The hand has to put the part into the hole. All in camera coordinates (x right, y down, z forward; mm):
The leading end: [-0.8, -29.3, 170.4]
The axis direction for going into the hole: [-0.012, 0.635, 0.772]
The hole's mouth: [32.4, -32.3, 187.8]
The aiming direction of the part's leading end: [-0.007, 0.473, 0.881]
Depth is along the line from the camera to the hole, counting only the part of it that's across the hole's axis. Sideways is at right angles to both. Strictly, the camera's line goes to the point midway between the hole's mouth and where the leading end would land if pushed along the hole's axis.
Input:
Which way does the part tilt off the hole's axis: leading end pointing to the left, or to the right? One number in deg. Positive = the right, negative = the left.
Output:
-1
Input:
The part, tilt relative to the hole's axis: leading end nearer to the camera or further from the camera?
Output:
further
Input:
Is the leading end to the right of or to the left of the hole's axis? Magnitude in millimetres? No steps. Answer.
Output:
left, 31.4 mm
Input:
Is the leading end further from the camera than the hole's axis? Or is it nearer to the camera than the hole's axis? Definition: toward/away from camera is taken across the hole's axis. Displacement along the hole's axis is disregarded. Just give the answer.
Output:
nearer
